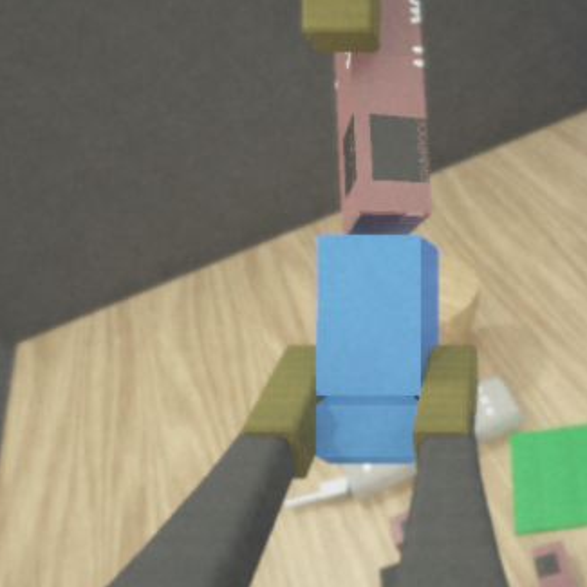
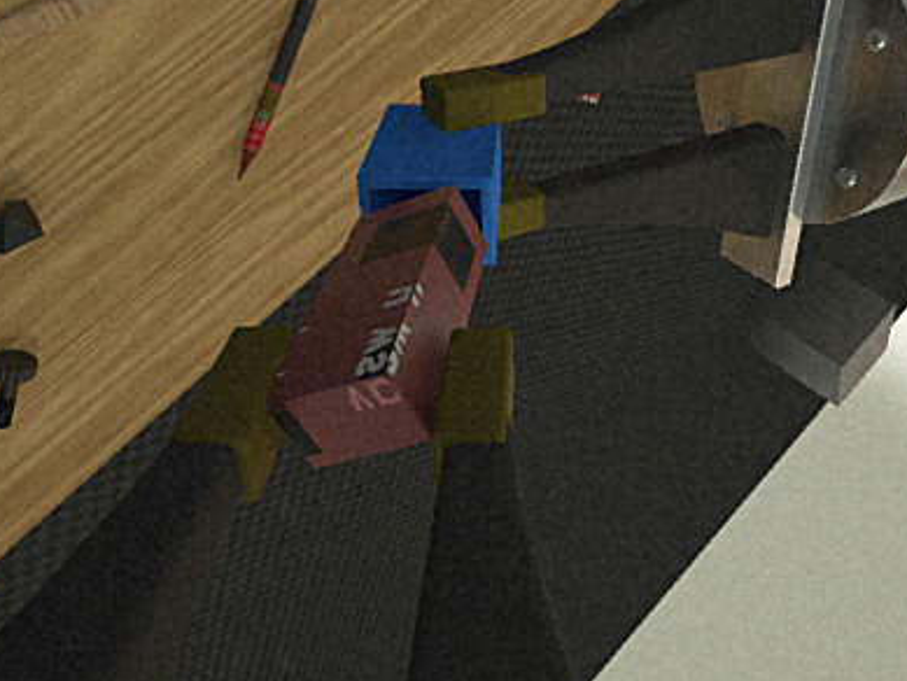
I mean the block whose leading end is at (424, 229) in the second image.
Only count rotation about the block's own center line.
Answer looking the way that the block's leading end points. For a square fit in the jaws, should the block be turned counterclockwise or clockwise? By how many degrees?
clockwise, 23.3°

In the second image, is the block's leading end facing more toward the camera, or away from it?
away
